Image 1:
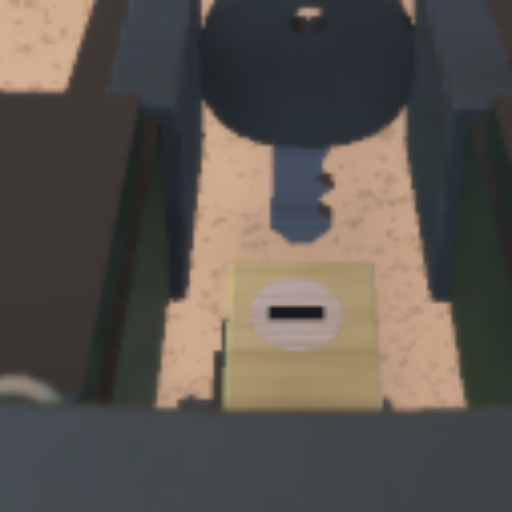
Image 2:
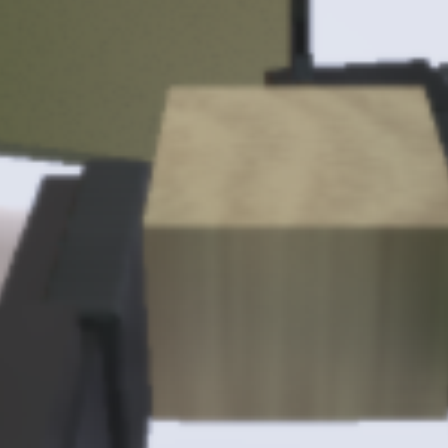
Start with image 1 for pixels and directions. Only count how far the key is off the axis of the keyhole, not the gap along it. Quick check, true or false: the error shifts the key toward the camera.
True
